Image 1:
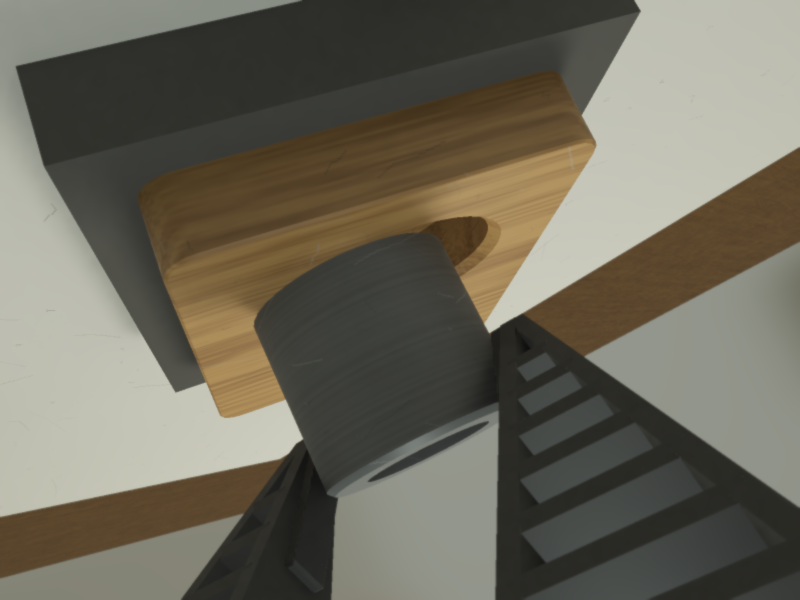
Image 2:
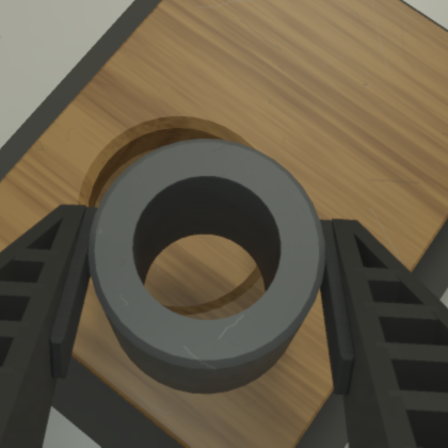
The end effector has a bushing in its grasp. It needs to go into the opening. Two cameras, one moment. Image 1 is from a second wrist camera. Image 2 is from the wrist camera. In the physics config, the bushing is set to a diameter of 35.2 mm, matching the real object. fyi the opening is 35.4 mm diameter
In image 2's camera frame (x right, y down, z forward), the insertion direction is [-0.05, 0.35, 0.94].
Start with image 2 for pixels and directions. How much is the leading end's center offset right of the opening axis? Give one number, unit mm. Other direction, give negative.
4.4

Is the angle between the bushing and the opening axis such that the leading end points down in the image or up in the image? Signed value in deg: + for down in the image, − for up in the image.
3

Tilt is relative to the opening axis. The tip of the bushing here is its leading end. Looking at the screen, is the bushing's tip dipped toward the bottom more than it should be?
Yes

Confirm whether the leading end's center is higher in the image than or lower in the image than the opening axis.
lower

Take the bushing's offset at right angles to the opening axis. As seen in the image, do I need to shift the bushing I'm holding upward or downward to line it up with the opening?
upward

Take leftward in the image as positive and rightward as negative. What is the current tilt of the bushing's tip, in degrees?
-3°
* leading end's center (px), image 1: (349, 288)
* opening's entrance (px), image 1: (405, 271)
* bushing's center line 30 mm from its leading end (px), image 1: (426, 447)
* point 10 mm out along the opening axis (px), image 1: (425, 318)
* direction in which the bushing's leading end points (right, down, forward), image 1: [-0.43, -0.86, 0.26]
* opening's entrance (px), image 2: (180, 211)
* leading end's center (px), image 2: (204, 292)
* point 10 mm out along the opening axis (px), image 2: (181, 197)
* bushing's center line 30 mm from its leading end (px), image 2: (206, 246)
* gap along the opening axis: 3.3 mm
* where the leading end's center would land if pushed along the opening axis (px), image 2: (203, 295)
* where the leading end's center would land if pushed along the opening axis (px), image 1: (342, 271)
